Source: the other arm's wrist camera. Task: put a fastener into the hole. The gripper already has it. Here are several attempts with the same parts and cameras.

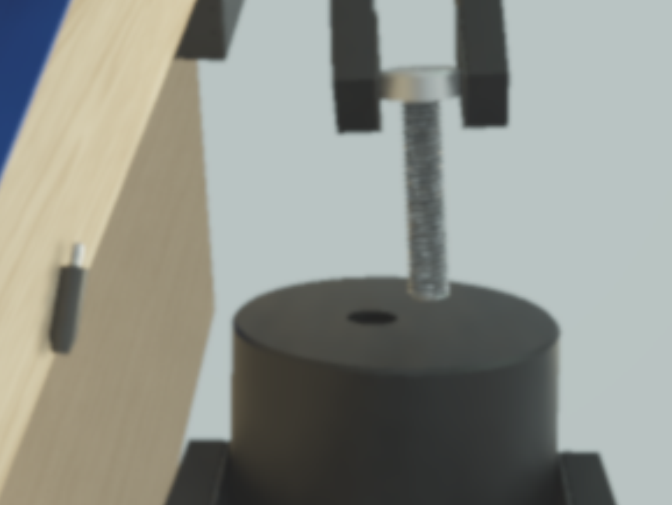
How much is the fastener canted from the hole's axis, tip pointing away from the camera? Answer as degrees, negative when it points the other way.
+2

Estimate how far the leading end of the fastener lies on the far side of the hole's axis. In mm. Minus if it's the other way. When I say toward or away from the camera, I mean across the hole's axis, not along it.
-2.6

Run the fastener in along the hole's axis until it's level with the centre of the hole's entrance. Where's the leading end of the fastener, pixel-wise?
(428, 324)

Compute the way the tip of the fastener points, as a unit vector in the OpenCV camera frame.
[0.05, 0.99, 0.10]

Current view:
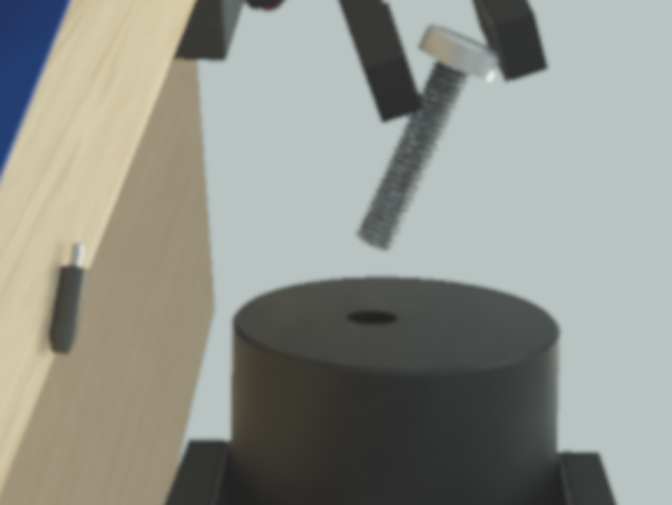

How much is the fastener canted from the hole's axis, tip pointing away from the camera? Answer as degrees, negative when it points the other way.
+5

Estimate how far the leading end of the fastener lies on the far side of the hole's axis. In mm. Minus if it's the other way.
0.0

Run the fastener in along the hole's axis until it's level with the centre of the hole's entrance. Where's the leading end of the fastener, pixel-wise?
(371, 317)

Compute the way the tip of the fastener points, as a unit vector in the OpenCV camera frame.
[-0.40, 0.91, 0.14]

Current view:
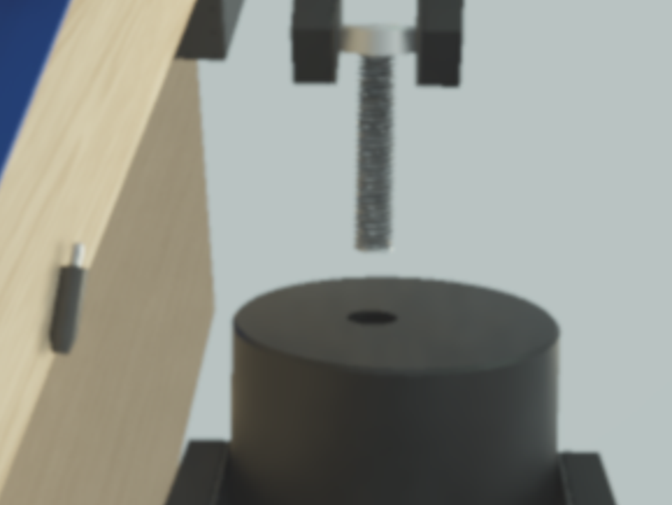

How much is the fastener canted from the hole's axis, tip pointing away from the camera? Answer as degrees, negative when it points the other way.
0

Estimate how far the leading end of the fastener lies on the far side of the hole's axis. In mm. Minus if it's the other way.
0.0

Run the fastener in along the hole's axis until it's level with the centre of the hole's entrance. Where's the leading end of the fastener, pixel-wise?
(372, 317)

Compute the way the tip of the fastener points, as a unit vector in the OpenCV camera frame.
[-0.02, 1.00, 0.06]

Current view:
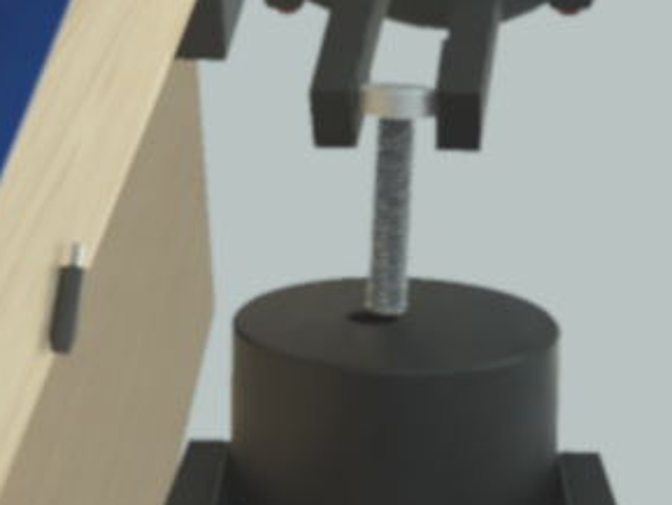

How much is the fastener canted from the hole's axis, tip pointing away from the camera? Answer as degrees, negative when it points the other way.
+1

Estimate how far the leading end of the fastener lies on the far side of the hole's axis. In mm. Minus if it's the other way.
-0.2

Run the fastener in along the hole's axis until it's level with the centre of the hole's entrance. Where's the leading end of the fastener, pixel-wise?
(385, 318)

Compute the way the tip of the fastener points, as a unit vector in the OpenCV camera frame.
[-0.05, 1.00, 0.08]

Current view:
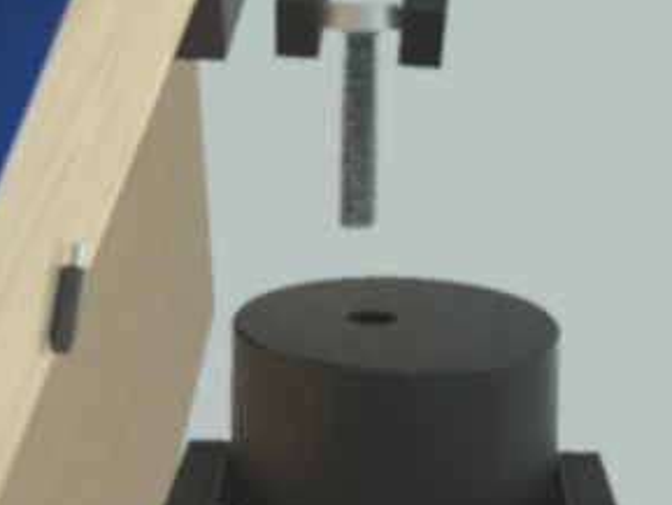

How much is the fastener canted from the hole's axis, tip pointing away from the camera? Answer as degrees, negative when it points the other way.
0

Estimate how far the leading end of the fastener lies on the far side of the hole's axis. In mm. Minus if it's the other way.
+0.5

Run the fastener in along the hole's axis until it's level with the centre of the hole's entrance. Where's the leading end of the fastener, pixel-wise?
(355, 316)

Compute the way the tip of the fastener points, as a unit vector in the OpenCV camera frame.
[-0.02, 1.00, 0.06]

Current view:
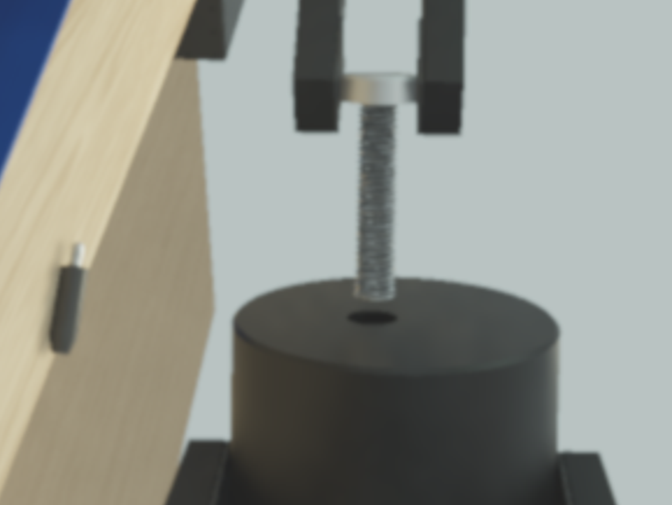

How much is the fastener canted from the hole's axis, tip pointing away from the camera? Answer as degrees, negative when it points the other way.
0

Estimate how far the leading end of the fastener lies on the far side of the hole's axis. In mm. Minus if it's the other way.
+0.5

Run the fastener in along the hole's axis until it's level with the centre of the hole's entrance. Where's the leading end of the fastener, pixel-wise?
(374, 316)

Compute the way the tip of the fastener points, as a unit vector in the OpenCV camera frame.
[-0.02, 1.00, 0.06]

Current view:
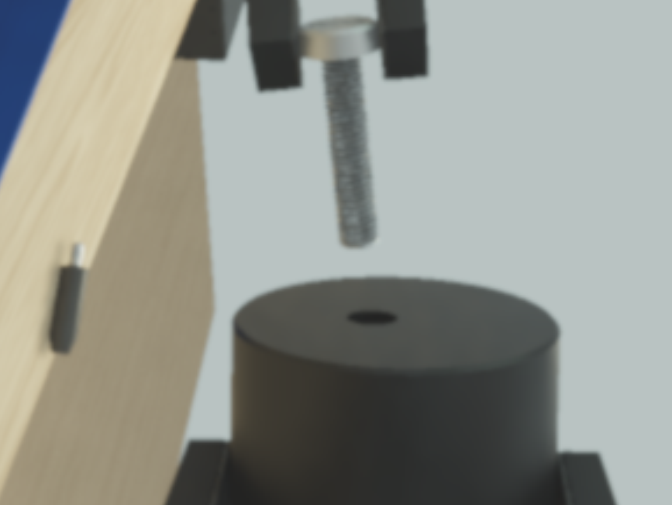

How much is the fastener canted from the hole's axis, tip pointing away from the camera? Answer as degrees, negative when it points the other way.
+10

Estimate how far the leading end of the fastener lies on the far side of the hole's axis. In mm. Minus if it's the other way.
+0.1

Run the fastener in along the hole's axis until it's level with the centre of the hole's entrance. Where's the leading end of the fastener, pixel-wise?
(357, 317)

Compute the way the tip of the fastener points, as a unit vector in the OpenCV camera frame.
[0.09, 0.97, 0.24]
